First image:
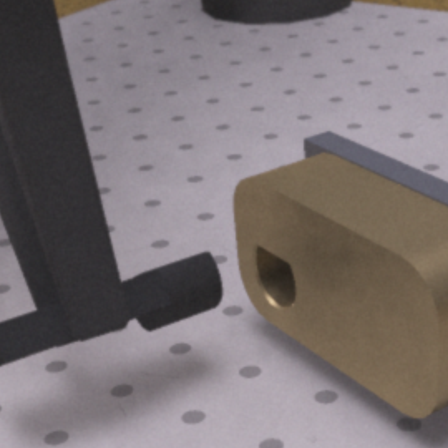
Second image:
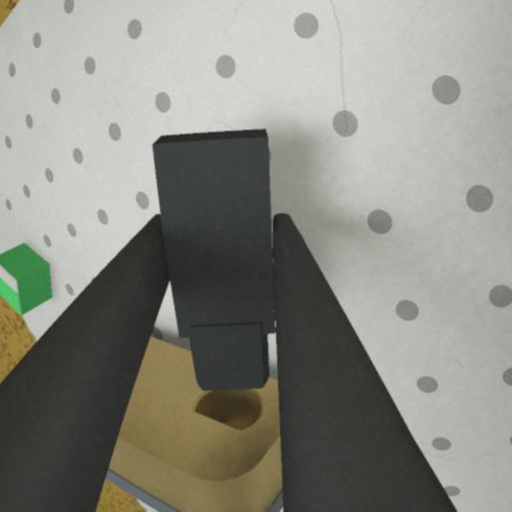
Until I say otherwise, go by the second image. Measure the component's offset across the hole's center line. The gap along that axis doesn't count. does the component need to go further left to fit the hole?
yes
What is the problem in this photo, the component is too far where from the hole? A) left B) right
B
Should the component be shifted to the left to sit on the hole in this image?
Yes
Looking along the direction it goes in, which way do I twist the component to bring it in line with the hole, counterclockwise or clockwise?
Twist it 32° clockwise.
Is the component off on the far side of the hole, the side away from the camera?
No
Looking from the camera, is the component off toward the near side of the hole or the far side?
Near side
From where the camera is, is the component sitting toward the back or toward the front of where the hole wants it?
front
